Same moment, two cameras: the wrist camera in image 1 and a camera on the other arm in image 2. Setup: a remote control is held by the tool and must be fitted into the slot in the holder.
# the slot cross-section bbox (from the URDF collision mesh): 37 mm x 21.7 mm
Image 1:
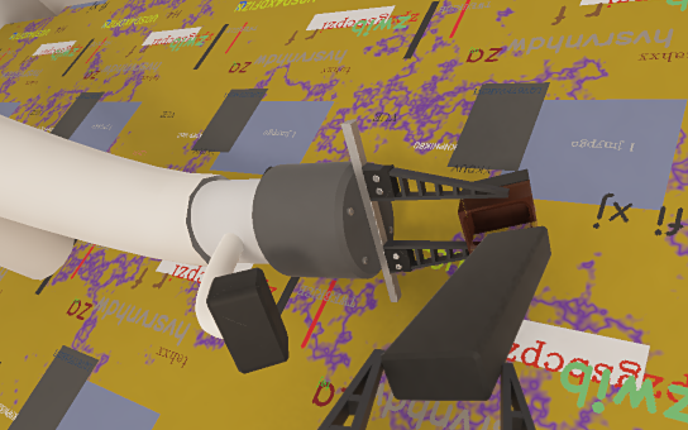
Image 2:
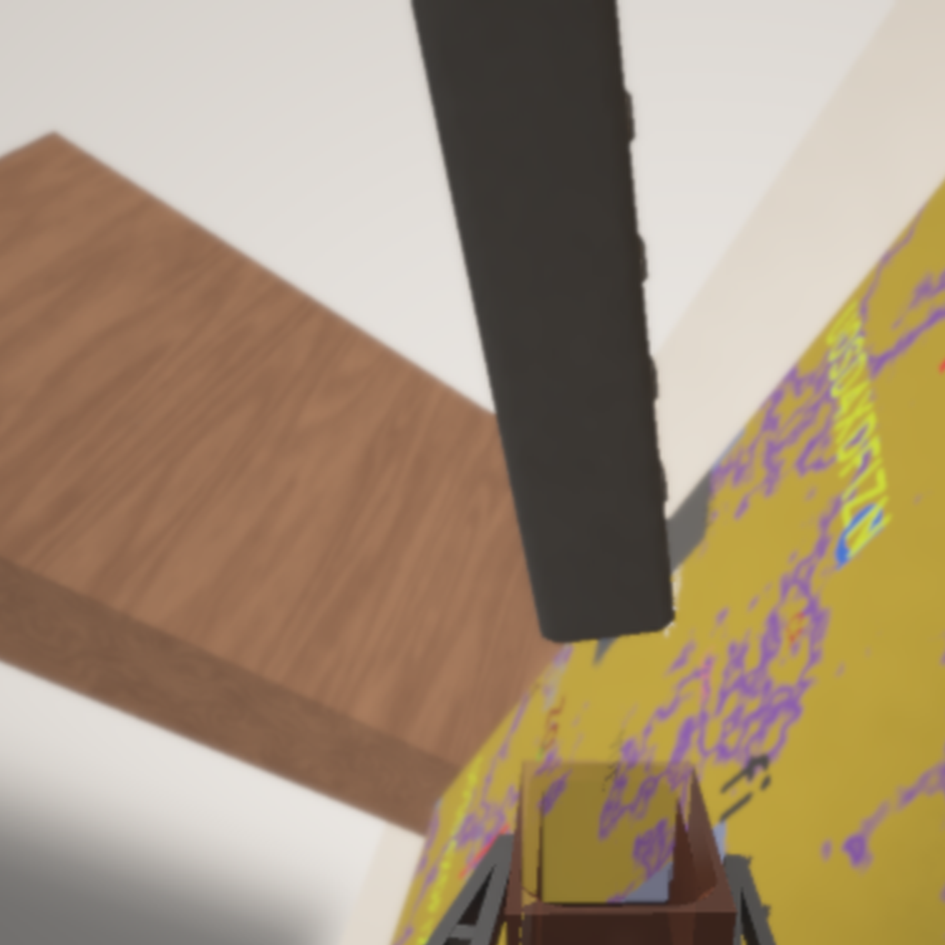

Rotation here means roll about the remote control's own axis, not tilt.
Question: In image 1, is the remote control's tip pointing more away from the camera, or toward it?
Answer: Away
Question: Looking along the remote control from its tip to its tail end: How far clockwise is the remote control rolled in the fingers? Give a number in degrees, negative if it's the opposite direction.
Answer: 20
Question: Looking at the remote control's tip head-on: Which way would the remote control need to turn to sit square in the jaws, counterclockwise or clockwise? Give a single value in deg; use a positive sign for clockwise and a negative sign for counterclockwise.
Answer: -20
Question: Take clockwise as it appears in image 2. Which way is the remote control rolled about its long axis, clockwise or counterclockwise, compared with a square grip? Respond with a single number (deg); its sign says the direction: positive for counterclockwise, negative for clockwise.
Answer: 20
